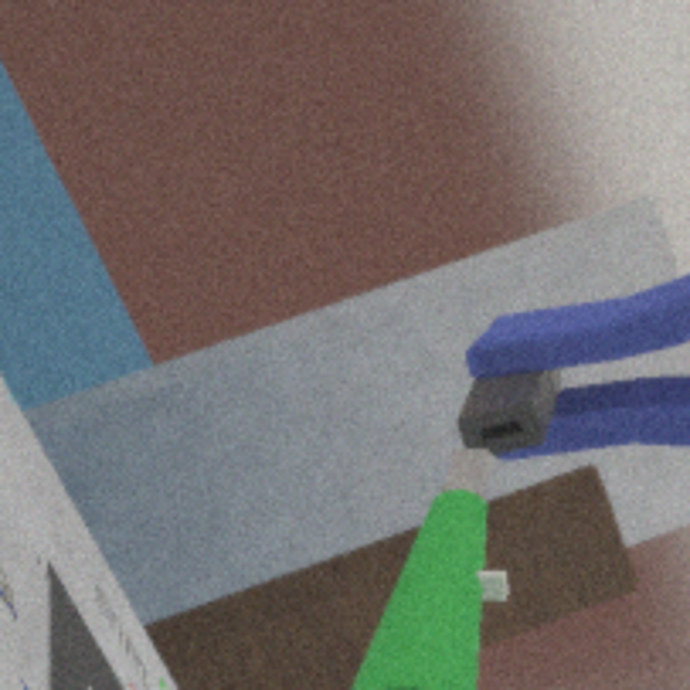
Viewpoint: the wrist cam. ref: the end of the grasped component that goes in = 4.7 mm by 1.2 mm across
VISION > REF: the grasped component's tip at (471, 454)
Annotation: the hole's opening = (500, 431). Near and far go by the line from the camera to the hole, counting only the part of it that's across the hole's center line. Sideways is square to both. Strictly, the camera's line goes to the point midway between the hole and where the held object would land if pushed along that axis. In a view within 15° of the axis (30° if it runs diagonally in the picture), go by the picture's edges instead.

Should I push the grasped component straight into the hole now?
Not yet. Swing the grasped component's rear end 3° left and 3° towards the camera, pivoting on its tip. Twist it 15° counterclockwise, as seen from its rear end. Shift the grasped component 2 mm right and 1 mm towards the camera. Then slide it straight in.
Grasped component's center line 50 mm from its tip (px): (418, 675)
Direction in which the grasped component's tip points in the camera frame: [-0.05, -0.34, 0.94]
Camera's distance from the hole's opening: 22.5 cm
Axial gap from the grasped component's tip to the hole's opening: 7 mm
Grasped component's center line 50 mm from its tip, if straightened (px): (400, 635)
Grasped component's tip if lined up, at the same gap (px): (493, 449)
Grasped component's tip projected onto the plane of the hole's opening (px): (479, 435)
